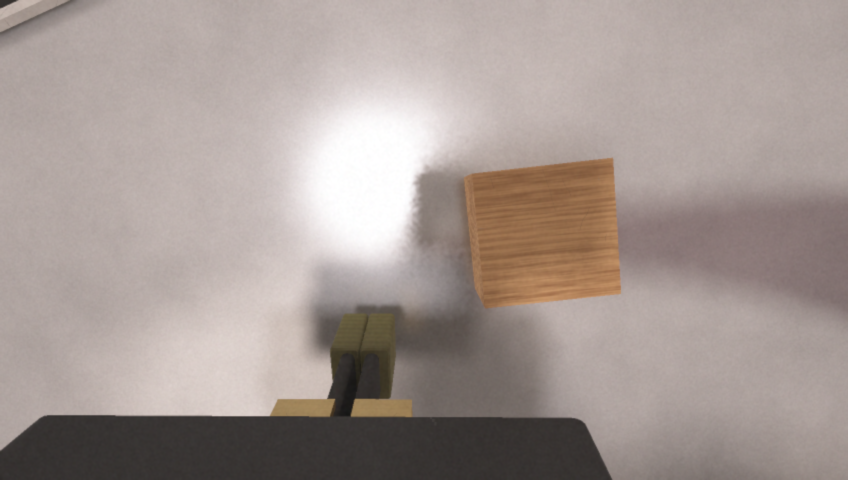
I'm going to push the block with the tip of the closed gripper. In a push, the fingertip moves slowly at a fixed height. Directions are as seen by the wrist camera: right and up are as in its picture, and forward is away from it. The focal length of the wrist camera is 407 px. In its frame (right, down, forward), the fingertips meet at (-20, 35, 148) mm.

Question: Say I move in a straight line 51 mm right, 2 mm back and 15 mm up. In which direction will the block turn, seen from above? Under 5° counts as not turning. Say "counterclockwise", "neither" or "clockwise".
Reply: counterclockwise
